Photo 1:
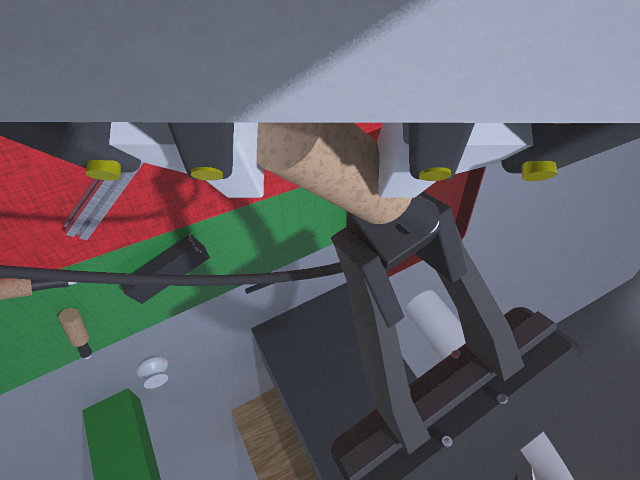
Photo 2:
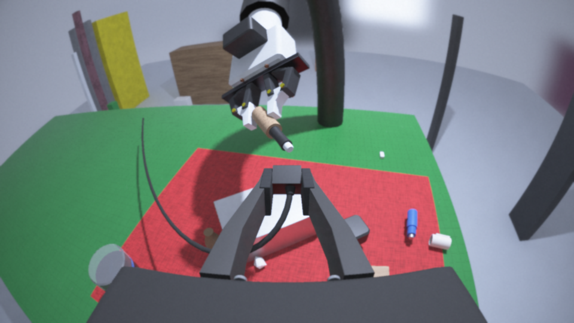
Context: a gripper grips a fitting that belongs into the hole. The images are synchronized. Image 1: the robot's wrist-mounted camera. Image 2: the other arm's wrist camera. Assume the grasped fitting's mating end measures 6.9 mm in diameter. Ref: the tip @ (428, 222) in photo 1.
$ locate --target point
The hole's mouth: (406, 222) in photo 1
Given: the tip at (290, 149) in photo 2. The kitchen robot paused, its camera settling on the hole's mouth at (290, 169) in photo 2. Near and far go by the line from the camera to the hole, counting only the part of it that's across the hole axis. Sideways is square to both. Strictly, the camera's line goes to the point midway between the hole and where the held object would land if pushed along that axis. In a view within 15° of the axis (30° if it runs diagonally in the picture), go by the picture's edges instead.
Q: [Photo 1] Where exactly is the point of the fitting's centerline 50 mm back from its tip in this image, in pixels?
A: (338, 162)
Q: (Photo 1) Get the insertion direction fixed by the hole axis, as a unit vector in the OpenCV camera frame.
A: [0.03, 0.30, 0.95]
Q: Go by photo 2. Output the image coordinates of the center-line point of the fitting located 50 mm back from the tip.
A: (265, 121)
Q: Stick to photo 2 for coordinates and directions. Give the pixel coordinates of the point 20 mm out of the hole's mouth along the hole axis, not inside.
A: (289, 148)
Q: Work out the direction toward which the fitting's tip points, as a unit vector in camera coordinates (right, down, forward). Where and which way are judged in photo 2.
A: [0.47, 0.58, -0.66]
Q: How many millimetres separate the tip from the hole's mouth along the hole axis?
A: 15.0 mm
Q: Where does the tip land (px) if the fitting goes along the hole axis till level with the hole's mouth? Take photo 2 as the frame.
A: (290, 165)
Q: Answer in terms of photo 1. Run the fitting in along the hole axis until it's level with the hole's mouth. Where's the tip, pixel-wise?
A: (419, 238)
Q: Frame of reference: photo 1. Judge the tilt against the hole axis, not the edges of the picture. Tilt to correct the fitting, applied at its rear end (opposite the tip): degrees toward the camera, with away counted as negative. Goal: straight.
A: -20°
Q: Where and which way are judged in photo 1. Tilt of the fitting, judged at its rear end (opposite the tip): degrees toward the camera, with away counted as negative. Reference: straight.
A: 20°
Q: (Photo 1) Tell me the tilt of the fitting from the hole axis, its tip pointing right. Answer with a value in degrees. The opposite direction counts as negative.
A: 27
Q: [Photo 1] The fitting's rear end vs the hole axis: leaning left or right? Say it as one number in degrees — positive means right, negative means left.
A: -27
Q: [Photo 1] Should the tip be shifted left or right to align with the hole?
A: Left
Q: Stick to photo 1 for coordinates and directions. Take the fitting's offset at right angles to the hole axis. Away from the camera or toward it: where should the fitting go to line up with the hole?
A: Away from it
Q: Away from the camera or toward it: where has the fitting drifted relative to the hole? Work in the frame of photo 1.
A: Toward it
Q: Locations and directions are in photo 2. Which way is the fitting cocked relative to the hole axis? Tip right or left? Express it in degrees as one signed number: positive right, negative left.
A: 28
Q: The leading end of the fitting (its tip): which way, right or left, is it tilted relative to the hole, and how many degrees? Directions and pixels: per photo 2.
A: Right, 28°
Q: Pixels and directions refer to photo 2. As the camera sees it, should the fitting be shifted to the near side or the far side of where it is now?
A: the far side
